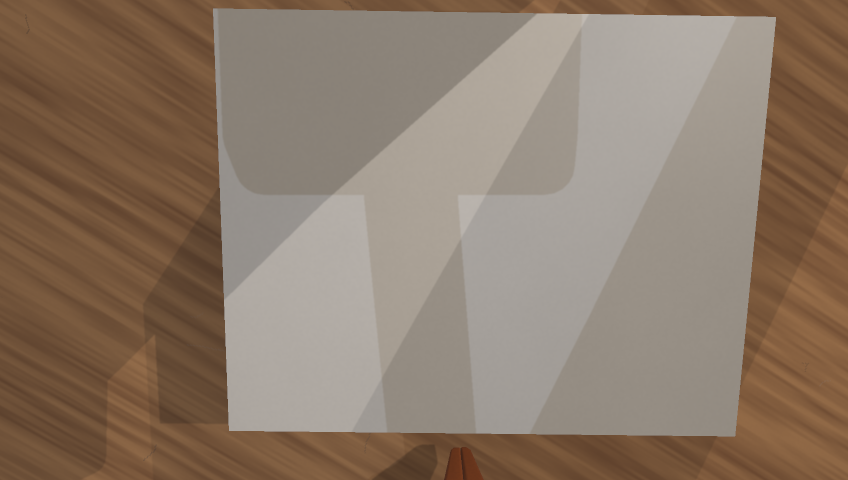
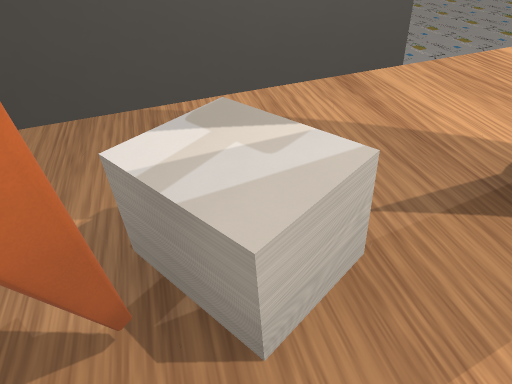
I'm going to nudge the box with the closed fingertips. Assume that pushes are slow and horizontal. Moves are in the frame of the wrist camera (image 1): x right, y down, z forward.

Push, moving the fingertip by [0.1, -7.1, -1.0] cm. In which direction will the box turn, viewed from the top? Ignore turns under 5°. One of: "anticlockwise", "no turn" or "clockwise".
no turn
